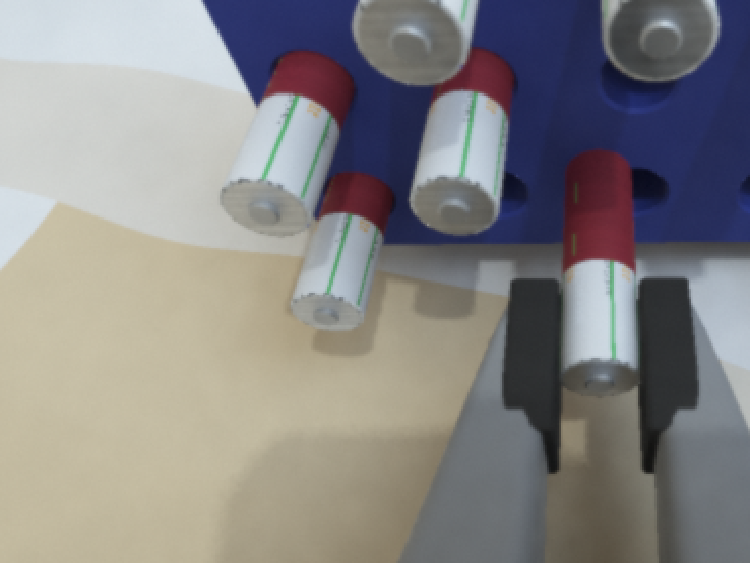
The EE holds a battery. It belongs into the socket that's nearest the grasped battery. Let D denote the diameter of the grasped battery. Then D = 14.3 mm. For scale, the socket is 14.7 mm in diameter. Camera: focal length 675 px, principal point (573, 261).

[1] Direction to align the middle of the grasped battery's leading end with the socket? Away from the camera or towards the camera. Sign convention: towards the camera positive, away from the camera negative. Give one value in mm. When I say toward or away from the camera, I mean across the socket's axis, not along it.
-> -7.2
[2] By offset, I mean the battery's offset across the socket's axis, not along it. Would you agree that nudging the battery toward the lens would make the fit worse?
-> Yes
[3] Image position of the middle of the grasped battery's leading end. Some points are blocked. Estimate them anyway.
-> (598, 172)
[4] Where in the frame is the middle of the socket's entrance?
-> (633, 193)
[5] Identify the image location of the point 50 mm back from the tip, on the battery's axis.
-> (599, 379)
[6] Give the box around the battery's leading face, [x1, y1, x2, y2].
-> [565, 148, 630, 195]
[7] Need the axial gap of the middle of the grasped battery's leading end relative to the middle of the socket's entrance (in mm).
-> 0.2 mm
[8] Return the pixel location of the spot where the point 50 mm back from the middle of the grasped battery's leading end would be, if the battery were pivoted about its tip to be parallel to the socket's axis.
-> (599, 379)
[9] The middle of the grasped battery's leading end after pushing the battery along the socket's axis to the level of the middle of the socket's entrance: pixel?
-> (598, 172)
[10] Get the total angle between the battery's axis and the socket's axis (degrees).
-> 0°
